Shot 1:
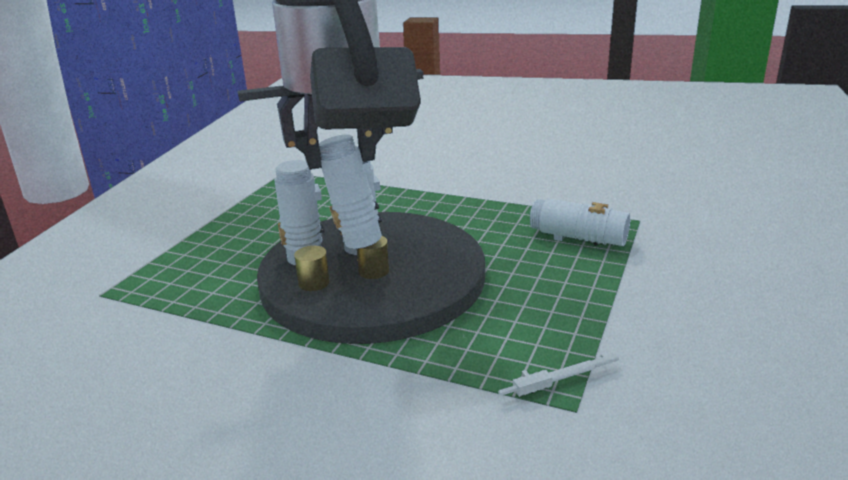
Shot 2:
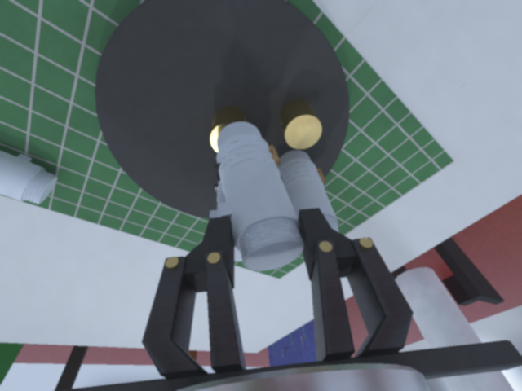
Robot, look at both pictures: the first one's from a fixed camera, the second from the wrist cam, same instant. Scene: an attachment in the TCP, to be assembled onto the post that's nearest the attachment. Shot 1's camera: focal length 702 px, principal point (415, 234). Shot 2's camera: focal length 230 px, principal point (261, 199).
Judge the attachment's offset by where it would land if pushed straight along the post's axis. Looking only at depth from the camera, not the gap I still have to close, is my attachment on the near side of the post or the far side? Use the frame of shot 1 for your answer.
It's on the near side.

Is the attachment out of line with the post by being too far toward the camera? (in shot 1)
Yes

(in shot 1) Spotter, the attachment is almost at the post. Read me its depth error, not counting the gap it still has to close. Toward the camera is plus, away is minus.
+1.4 mm

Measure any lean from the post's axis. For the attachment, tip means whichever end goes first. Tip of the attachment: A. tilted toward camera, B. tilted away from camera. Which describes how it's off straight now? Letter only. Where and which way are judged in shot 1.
A

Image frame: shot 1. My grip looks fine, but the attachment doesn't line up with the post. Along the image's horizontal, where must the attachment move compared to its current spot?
To the right of it.

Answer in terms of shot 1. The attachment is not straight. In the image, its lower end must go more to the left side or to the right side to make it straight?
left

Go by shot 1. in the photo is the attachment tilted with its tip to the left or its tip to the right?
right
